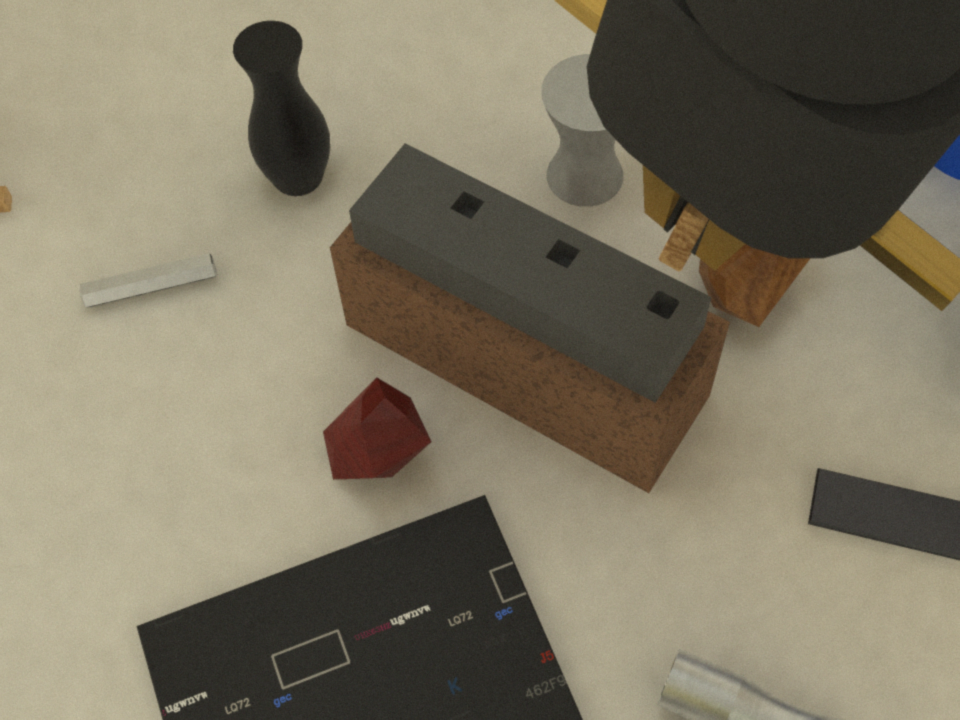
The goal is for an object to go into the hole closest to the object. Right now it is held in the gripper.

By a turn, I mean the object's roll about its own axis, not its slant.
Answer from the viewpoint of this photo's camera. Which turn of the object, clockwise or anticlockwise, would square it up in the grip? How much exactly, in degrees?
11.8° clockwise
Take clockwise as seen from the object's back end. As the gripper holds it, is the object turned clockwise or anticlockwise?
anticlockwise
